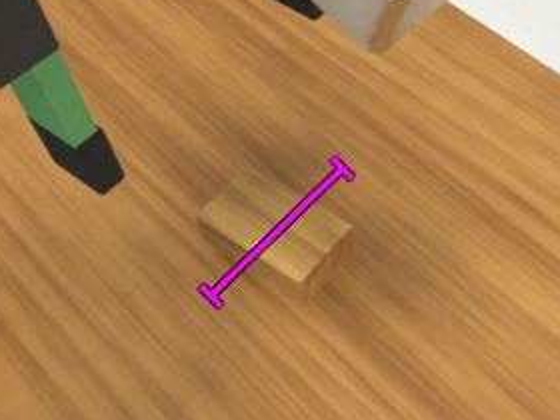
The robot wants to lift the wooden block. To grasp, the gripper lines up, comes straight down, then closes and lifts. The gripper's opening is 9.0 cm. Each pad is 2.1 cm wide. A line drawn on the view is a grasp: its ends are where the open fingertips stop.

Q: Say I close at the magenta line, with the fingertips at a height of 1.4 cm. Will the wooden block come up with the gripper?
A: Yes
